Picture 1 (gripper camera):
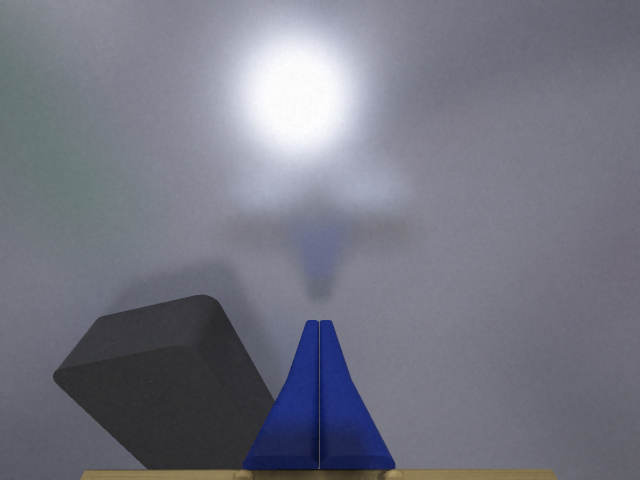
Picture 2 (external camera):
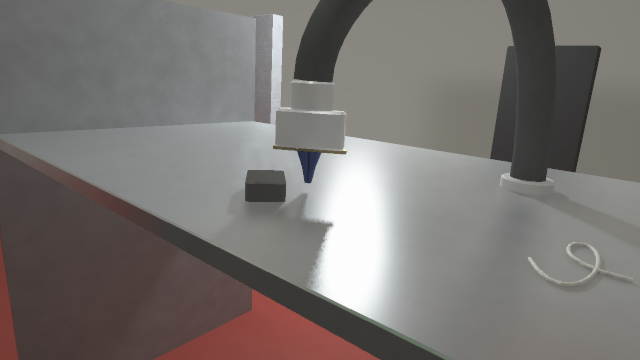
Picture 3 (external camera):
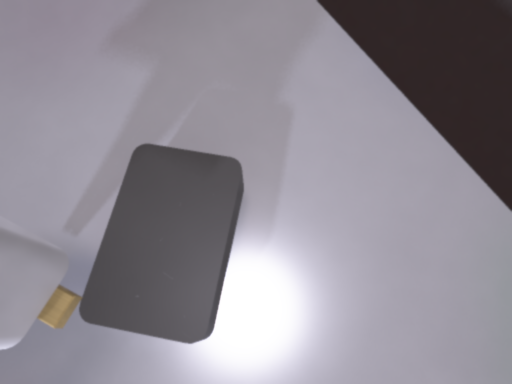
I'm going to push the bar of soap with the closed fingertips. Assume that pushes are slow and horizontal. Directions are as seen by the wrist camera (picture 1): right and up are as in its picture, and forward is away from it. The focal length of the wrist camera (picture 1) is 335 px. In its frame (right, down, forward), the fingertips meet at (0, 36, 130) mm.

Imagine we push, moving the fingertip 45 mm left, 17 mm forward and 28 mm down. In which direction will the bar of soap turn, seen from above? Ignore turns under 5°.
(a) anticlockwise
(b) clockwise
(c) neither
c
